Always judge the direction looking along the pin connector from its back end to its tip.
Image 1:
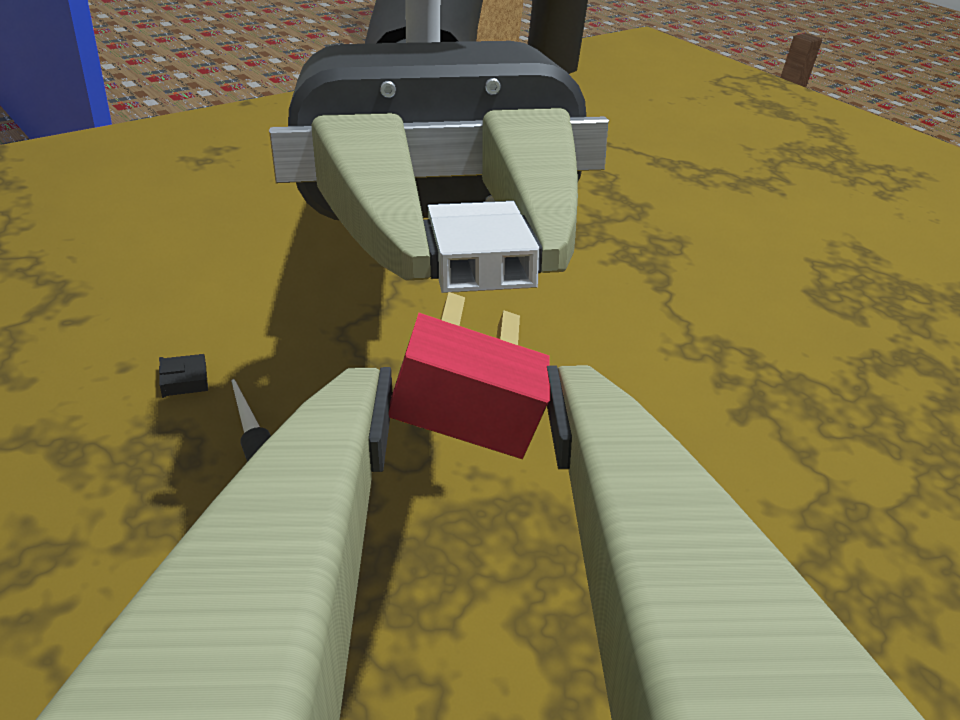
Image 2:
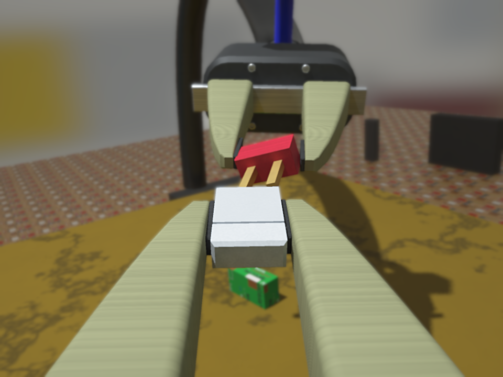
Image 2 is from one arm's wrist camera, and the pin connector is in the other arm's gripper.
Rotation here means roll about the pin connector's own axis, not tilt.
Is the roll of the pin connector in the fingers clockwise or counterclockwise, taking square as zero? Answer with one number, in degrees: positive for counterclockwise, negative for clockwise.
-18.4
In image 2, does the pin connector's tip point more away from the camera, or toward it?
toward
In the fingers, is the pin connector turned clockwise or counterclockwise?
clockwise
